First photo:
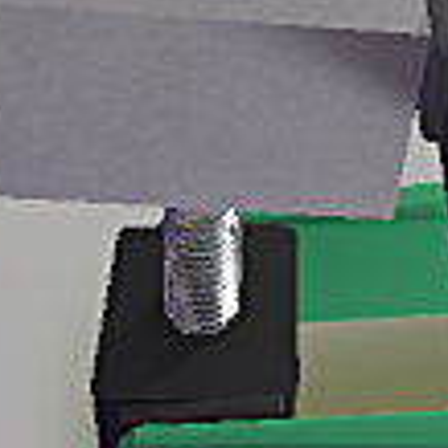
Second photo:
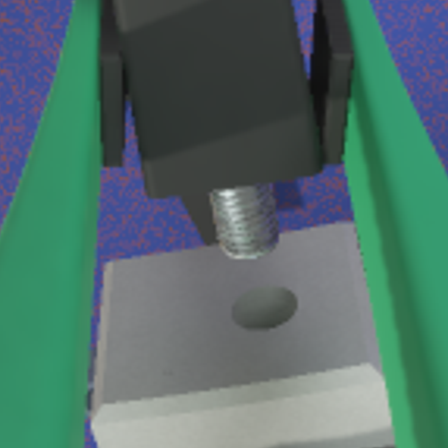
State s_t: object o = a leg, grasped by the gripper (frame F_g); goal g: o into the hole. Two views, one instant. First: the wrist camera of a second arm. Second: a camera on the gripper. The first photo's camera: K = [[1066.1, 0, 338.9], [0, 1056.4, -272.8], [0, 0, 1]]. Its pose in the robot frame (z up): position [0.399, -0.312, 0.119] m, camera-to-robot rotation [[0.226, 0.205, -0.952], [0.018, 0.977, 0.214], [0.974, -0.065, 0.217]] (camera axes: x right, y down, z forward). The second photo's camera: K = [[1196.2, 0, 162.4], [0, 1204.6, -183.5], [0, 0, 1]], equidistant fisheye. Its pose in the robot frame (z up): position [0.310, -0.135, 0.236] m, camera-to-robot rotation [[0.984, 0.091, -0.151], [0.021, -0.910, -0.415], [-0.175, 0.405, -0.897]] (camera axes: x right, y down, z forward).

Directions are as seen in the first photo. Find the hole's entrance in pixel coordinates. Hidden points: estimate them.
(212, 100)
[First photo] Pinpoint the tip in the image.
(202, 187)
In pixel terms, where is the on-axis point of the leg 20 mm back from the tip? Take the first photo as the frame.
(201, 323)
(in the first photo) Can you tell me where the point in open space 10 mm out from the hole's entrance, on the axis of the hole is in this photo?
(205, 175)
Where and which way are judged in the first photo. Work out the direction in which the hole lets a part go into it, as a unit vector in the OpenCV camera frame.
[0.13, -0.90, -0.42]
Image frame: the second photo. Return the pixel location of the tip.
(250, 240)
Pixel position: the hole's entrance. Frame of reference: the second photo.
(264, 307)
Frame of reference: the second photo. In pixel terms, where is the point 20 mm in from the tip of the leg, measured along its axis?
(227, 114)
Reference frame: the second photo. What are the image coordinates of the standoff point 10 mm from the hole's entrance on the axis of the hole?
(251, 250)
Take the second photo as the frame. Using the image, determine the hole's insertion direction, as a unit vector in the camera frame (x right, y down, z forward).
[0.21, 0.94, 0.28]
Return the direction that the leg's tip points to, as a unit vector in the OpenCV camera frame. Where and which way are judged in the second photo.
[0.17, 0.92, 0.35]
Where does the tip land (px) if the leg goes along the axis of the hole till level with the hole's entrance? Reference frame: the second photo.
(264, 307)
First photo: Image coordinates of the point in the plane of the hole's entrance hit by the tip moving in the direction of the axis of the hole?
(211, 101)
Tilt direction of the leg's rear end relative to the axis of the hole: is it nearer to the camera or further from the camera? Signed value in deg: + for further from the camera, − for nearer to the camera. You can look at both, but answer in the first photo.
-2
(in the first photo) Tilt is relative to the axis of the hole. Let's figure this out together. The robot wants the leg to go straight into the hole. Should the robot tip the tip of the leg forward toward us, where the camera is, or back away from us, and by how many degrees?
Forward toward us, 2 degrees.
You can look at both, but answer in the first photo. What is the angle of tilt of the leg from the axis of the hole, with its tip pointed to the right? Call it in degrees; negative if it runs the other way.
-4
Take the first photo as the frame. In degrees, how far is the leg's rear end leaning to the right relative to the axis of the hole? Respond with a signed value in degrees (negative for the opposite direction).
4
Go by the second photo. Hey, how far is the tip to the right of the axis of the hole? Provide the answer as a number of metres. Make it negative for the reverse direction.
0.0001
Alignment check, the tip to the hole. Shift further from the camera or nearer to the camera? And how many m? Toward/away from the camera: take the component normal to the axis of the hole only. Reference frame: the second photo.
0.0001 m nearer
